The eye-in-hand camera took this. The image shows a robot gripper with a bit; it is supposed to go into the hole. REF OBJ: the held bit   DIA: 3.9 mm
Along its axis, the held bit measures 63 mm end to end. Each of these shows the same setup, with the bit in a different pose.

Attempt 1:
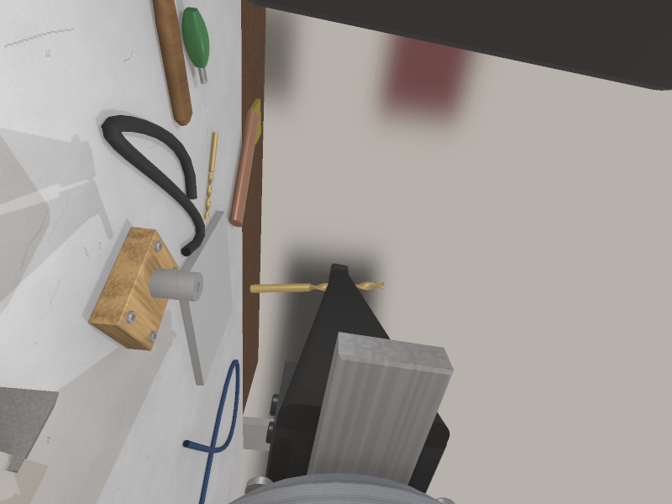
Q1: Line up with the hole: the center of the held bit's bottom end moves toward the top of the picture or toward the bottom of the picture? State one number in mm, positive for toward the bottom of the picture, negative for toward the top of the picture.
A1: +1.7
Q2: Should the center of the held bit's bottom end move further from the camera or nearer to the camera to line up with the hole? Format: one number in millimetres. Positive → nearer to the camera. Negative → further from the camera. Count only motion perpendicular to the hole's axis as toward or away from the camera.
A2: -1.8
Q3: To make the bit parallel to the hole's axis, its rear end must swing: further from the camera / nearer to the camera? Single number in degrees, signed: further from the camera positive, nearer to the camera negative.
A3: +4
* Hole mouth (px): (198, 287)
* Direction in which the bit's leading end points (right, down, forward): [-1.00, 0.02, 0.01]

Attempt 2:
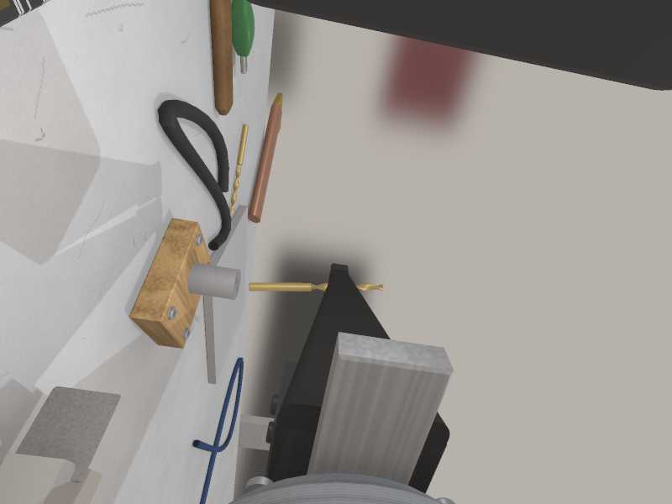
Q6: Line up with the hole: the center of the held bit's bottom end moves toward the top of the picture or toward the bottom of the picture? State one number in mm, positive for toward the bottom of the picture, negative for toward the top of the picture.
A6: -0.1
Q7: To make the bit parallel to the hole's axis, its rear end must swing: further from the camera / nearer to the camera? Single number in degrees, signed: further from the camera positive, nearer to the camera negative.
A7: -6
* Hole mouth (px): (237, 284)
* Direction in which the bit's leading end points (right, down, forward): [-0.98, -0.02, -0.19]
